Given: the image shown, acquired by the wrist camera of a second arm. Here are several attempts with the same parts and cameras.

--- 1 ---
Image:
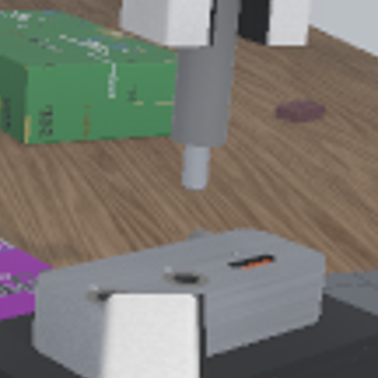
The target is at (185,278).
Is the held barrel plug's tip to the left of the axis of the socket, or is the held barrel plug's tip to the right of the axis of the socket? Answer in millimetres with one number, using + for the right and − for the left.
0.0

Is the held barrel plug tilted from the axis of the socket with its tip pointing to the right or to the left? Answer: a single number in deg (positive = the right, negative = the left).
0

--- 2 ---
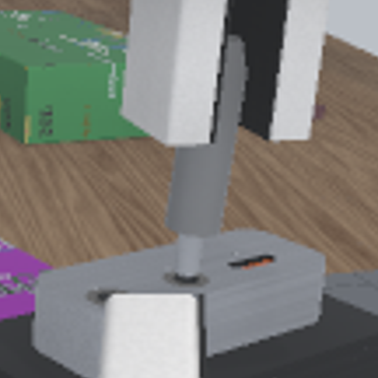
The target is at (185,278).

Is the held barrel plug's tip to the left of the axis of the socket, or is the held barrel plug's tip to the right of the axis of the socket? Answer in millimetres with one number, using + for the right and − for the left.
-0.3

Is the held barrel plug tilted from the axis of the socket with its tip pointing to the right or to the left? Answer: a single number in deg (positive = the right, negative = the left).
-4

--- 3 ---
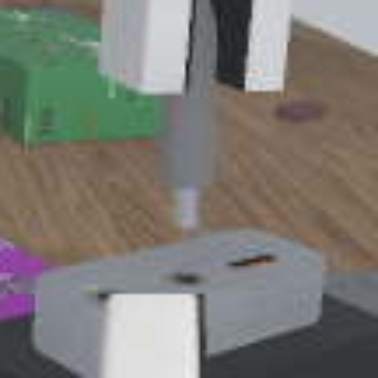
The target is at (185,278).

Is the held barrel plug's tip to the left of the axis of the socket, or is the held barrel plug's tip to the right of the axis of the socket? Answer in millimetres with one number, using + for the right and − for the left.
-1.1

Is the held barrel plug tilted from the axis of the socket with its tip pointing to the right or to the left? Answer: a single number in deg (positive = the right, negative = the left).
4

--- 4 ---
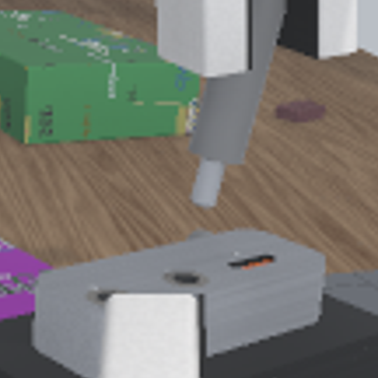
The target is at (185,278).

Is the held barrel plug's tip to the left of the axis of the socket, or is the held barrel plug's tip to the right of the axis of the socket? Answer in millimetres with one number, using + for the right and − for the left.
2.0

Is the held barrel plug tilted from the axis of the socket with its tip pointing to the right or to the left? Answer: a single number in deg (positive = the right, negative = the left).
-10

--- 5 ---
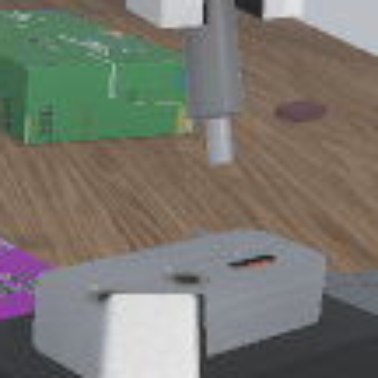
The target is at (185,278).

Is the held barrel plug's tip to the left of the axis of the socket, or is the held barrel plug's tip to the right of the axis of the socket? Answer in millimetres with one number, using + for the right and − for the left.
5.5

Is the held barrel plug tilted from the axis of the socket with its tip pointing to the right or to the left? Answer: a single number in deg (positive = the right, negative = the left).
10

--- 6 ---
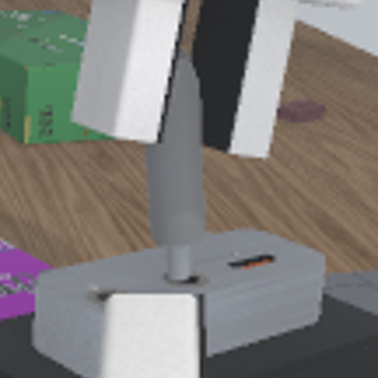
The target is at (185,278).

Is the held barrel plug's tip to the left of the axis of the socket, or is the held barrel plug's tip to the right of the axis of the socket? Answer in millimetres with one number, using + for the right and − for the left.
-1.4

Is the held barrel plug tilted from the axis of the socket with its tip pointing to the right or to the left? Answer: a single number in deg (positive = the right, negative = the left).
7

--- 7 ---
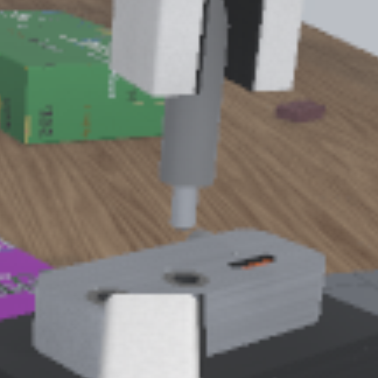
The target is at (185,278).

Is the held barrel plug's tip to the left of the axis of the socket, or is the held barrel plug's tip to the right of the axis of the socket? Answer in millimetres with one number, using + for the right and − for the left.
-1.8

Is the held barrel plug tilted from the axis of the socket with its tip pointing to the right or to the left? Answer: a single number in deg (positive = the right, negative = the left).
0

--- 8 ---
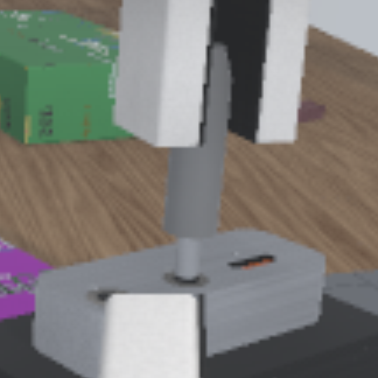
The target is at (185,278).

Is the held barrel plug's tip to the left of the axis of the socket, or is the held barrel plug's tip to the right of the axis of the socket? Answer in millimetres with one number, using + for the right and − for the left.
0.0

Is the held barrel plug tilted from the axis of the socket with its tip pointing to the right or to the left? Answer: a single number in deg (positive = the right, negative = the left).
0
